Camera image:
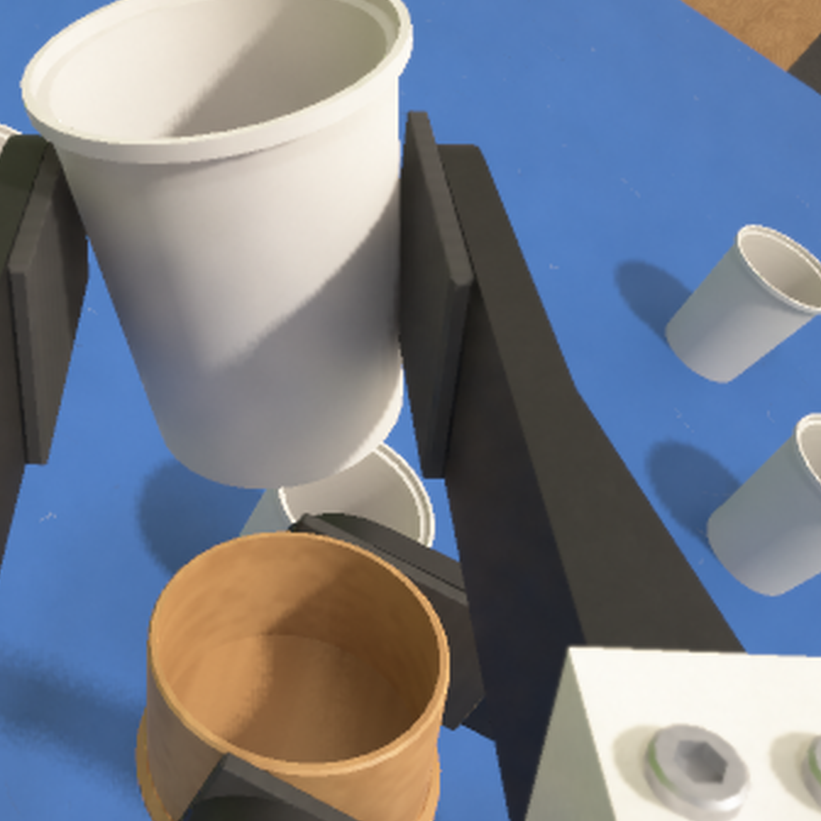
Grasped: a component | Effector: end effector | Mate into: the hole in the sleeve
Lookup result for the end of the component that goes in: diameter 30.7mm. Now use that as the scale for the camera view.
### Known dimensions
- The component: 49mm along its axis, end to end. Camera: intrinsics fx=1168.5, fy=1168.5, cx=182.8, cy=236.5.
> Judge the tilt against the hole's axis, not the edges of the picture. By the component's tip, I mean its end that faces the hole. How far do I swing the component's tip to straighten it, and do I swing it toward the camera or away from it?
4°, toward the camera

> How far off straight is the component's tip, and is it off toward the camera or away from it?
4°, away from the camera

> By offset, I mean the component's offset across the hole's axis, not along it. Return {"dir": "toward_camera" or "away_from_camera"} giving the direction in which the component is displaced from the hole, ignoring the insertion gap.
{"dir": "away_from_camera"}

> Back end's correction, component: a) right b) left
a

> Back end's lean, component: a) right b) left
b

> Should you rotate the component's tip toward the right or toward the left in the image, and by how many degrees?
Toward the left, 11°

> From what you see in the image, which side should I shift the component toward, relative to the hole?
The right

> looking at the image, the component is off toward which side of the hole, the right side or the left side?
the left side

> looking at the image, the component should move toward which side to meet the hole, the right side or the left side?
the right side
